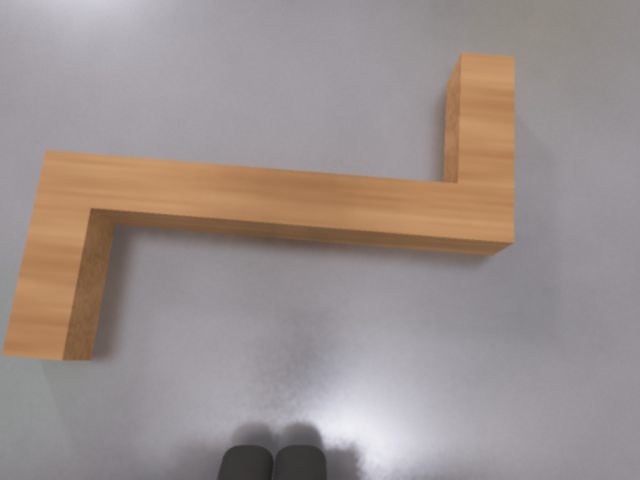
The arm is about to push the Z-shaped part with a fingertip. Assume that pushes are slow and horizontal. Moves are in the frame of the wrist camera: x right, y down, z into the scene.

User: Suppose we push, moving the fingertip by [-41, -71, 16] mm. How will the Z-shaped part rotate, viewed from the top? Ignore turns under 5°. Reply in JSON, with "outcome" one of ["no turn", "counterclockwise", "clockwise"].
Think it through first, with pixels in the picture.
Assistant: The push goes from [274, 457] to [126, 169].
In the picture, it goes mostly up.
The center of mass is at [278, 205]. Projected to the push's height, it's at [277, 201].
The push's line passes left of the center of mass.
Pushing up, left of the center of mass, turns it clockwise.
Answer: {"outcome": "clockwise"}
